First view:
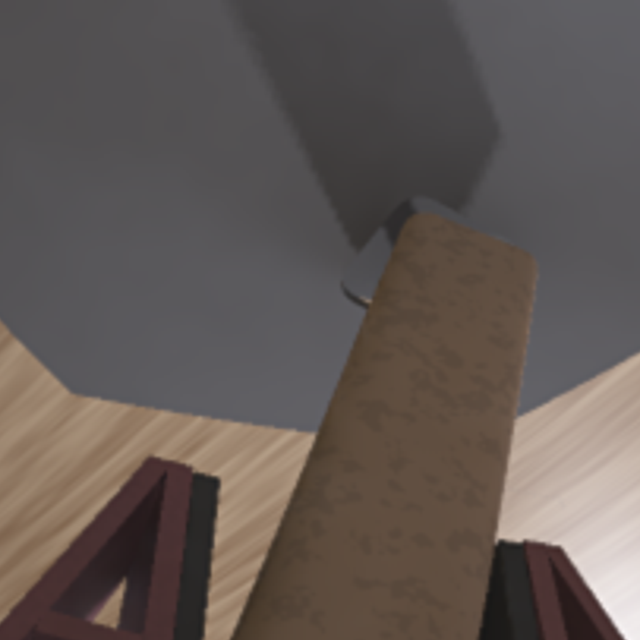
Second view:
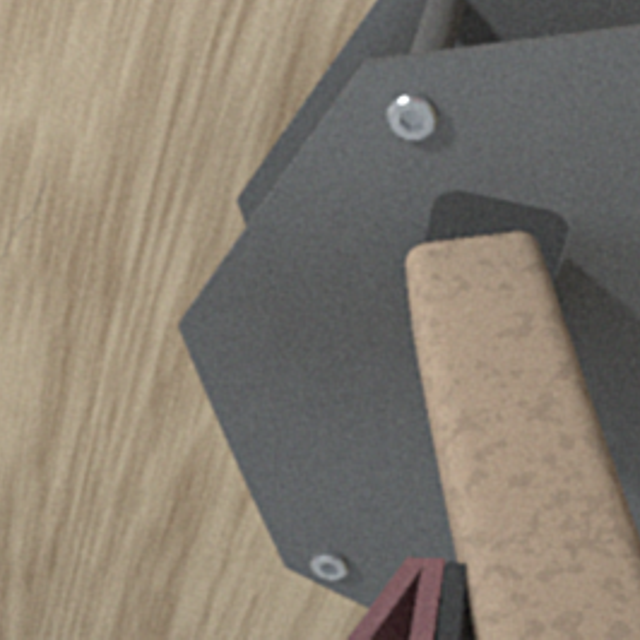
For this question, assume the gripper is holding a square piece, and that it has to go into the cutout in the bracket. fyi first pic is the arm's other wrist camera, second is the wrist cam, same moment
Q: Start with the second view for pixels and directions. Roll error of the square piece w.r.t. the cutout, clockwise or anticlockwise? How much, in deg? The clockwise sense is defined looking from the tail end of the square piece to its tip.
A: anticlockwise, 14°

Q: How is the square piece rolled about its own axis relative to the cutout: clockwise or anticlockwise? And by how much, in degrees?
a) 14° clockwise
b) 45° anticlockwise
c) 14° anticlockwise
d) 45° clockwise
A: c

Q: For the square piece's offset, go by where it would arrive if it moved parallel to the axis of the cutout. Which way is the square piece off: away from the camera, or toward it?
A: away

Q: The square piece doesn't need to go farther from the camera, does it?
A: No, it doesn't.

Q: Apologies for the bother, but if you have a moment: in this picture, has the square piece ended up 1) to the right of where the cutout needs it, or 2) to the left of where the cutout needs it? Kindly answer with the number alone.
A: 2

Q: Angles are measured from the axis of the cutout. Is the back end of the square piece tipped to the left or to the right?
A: right
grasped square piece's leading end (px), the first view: (452, 288)
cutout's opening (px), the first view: (430, 272)
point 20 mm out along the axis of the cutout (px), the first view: (443, 385)
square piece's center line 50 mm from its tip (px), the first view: (360, 603)
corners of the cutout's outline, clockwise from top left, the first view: (411, 187), (531, 252), (446, 349), (329, 290)
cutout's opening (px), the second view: (492, 255)
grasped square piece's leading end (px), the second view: (475, 290)
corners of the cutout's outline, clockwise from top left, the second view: (436, 184), (575, 215), (544, 320), (413, 292)
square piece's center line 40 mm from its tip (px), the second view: (544, 550)
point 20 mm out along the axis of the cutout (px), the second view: (476, 364)
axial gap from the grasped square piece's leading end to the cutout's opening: 0.0048 m
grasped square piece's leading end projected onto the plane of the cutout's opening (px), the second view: (479, 266)
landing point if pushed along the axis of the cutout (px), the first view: (449, 264)

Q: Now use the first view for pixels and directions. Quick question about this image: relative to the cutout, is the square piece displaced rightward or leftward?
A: It's displaced rightward.

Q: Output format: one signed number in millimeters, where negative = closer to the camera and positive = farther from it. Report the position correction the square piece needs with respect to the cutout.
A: 0.8

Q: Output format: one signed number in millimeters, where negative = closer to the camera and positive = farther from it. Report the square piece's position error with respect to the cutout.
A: -0.8
